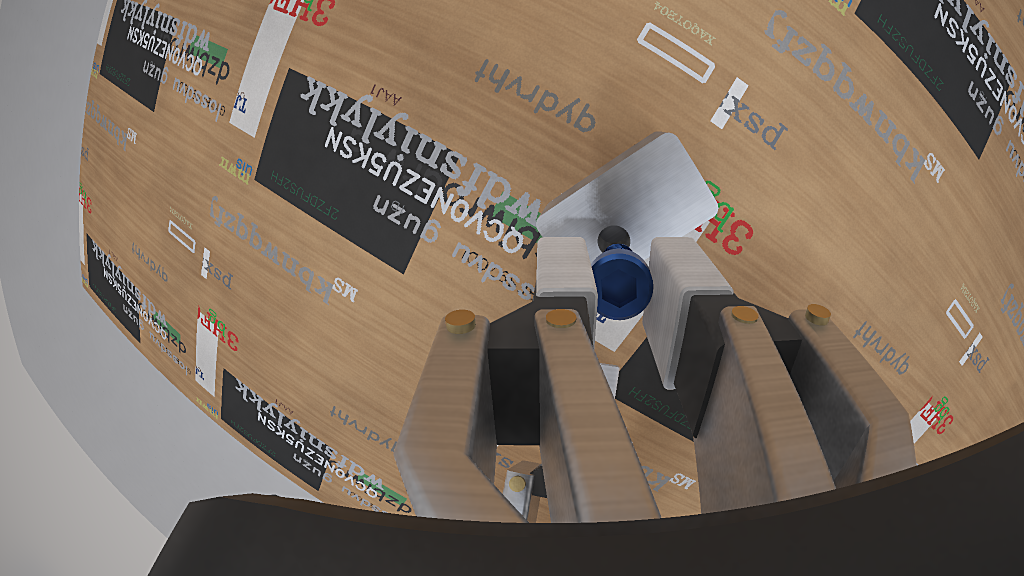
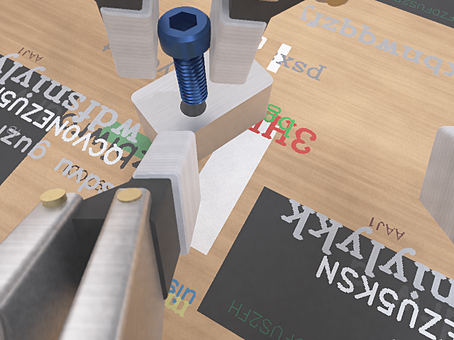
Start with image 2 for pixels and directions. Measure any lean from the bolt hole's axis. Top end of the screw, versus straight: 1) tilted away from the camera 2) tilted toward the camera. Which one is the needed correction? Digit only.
2
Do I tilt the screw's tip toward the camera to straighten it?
No.
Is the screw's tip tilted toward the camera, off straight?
Yes.
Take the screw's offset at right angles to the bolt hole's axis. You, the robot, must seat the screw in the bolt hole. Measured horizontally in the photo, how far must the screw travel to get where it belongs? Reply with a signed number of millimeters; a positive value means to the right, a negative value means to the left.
-0.9 mm
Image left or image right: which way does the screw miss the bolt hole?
Image right
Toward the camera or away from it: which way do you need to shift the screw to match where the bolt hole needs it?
Away
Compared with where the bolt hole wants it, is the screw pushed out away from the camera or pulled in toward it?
Pulled in
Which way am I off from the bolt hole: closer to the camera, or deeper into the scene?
Closer to the camera.
